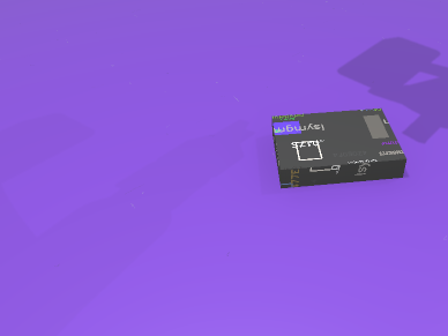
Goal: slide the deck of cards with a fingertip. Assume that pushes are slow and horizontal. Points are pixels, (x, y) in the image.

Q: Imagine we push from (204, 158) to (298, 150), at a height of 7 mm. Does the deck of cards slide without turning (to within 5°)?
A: Yes
